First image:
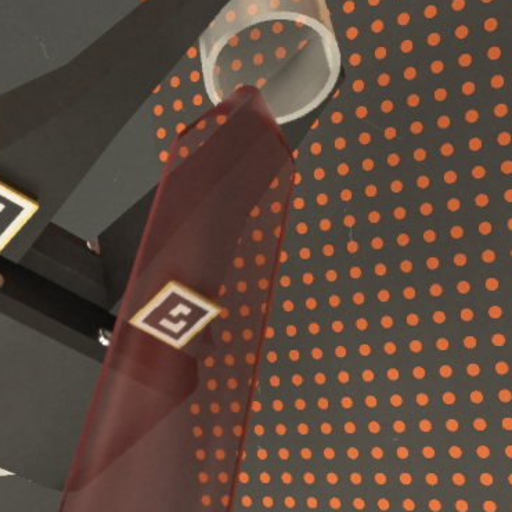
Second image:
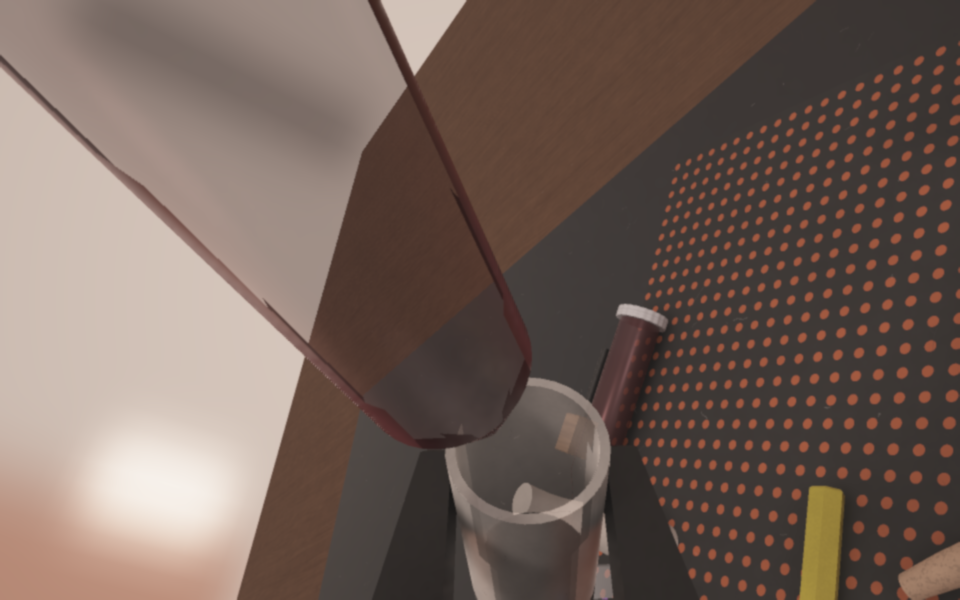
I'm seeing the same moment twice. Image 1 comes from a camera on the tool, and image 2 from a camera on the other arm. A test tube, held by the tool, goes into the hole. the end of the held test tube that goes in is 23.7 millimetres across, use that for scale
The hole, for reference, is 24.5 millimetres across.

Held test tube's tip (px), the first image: x=248, y=97
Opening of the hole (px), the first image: x=271, y=71
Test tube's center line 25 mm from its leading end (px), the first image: x=228, y=180
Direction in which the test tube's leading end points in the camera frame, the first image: [0.26, -0.74, 0.63]
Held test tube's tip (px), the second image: x=484, y=420
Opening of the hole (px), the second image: x=527, y=445
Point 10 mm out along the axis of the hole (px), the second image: x=525, y=414
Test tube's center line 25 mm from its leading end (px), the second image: x=436, y=351
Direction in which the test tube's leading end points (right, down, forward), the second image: [0.25, 0.49, 0.84]
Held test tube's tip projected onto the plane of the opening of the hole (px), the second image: x=489, y=458
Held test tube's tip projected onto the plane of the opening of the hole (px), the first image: x=242, y=62
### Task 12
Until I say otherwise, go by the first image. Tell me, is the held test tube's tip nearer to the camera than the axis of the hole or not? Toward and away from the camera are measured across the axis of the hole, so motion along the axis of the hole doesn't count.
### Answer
Yes
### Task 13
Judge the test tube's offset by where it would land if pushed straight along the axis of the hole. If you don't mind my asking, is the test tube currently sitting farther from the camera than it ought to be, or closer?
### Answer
closer
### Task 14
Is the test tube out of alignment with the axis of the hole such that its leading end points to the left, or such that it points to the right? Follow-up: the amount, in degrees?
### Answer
14.5° right
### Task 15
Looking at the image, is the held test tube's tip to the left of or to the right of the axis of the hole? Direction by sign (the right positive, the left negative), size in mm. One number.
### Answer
-5.5
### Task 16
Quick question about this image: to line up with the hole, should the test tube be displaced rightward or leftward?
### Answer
It should be displaced rightward.
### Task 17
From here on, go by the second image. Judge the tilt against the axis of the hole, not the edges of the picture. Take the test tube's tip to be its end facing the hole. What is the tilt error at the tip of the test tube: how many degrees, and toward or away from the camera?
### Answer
9.7° away from the camera
